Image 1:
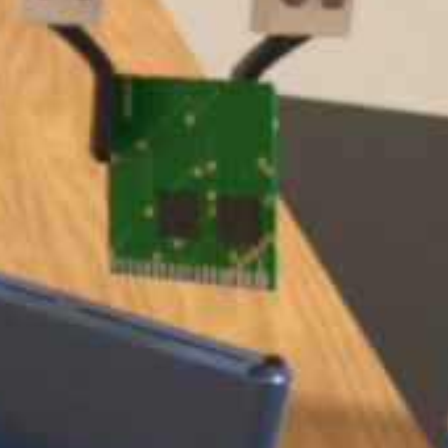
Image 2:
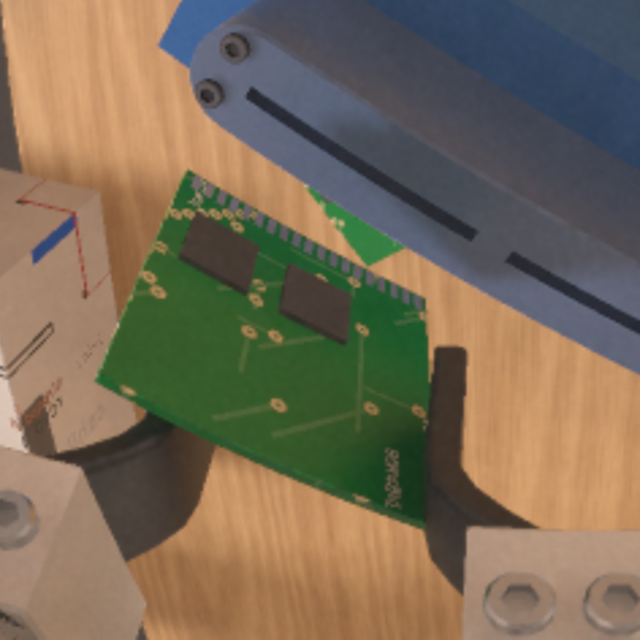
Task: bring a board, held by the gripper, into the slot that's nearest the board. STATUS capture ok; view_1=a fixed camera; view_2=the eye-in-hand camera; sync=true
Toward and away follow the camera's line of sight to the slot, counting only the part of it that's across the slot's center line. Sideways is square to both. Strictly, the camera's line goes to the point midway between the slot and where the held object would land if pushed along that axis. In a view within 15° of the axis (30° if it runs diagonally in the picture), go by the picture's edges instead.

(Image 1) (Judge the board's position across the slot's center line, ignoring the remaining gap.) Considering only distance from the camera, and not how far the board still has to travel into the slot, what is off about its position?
It is too far from the camera
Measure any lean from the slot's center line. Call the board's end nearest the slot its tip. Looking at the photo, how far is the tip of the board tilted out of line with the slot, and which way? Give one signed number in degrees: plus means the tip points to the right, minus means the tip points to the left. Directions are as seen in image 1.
12°
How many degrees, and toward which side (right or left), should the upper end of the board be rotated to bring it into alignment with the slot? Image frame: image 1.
12° to the right
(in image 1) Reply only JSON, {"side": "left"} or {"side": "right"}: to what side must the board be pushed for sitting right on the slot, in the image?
{"side": "left"}
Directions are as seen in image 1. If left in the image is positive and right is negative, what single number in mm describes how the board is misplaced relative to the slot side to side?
-4 mm
